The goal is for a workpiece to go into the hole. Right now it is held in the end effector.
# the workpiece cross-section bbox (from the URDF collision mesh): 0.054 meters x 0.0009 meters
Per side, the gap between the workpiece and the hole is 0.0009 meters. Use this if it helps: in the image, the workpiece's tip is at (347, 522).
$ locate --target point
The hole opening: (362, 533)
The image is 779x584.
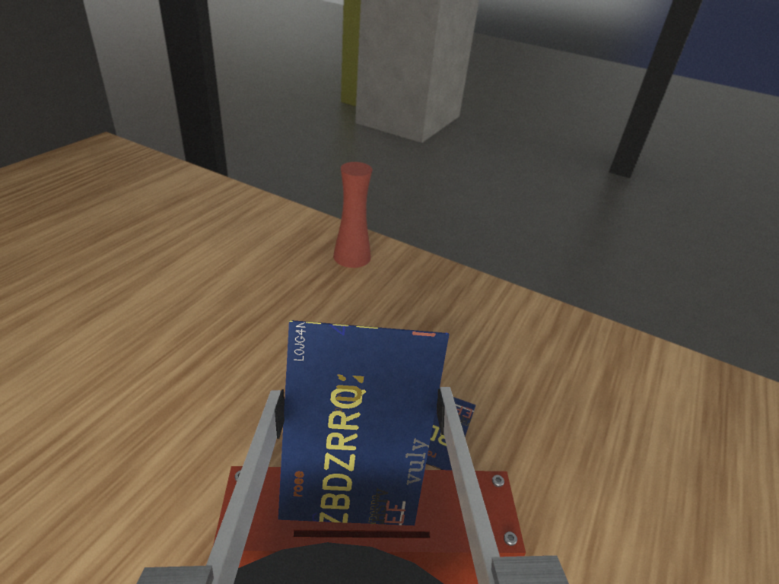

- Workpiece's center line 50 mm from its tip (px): (359, 416)
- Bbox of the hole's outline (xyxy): [293, 530, 429, 537]
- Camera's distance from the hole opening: 23.8 cm
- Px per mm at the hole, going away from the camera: 2.4
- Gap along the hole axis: 10.7 mm
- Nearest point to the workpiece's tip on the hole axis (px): (363, 520)
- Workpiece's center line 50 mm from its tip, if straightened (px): (352, 447)
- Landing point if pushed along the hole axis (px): (346, 535)
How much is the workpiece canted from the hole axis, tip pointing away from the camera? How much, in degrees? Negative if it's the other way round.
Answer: -17
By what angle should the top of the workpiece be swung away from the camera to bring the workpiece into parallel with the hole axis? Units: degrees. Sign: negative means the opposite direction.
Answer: -17
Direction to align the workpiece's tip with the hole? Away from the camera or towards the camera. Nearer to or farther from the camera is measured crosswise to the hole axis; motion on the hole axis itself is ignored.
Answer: Away
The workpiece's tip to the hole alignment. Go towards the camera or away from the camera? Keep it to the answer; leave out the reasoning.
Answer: Away
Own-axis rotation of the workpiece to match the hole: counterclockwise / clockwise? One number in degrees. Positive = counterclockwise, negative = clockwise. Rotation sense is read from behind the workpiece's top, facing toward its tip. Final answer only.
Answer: 0
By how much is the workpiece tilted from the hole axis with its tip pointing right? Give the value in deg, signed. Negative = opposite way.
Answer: -2
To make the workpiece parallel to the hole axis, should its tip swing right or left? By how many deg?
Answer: Right, 2°
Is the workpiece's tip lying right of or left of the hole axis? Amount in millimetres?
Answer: Left, 6.5 mm
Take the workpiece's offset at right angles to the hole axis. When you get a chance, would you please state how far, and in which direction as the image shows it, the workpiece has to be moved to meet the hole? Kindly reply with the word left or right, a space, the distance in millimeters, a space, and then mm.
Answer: right 6.5 mm
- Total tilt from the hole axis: 17°
